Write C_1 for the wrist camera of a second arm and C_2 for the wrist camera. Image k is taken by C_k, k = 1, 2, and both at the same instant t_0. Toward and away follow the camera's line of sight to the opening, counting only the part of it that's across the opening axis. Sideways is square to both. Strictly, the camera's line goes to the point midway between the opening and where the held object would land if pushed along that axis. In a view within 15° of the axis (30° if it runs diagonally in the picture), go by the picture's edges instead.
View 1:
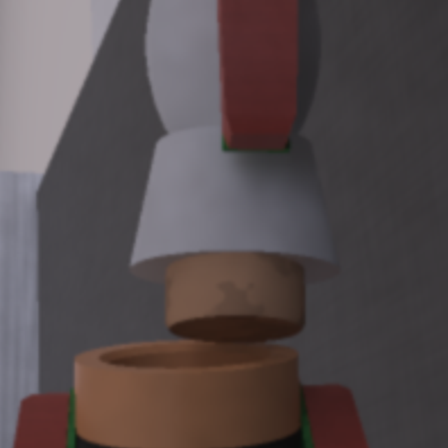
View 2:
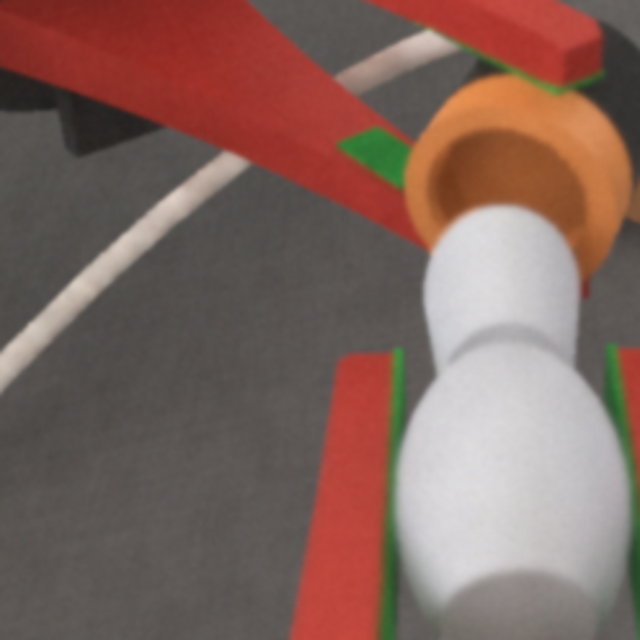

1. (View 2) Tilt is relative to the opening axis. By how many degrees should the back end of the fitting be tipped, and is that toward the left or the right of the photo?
19°, toward the left.
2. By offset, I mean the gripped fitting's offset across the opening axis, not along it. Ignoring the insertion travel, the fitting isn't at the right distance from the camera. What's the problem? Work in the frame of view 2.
It's too far from the camera.
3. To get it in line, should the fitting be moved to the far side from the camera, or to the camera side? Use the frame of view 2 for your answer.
To the camera side, 5 mm.
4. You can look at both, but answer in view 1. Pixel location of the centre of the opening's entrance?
(186, 354)
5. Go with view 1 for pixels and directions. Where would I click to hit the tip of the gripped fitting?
(235, 330)
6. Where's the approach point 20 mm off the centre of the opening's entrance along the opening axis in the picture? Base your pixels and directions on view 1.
(180, 153)
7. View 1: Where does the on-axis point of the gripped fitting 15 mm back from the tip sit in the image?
(234, 187)
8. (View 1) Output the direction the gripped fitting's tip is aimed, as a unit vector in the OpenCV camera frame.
[-0.01, 0.95, -0.31]
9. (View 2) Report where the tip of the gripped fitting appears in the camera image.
(499, 258)
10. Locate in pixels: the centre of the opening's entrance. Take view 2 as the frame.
(508, 205)
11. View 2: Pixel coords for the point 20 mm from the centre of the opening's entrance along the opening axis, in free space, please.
(441, 322)
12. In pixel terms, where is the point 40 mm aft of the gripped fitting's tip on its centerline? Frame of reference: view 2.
(516, 583)
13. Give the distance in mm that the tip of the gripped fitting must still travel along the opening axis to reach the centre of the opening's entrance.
2 mm
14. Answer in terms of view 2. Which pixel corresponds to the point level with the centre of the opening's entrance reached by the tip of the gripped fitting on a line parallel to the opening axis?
(506, 245)
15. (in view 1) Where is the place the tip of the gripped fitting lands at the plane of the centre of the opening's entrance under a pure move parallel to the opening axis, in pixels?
(235, 353)
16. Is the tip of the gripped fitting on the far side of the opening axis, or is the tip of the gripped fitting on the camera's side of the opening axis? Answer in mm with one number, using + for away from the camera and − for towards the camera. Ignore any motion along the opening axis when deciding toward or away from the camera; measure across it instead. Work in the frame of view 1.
0
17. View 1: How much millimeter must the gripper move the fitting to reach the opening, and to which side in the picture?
5 mm to the left
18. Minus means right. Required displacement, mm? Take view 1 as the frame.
5 mm
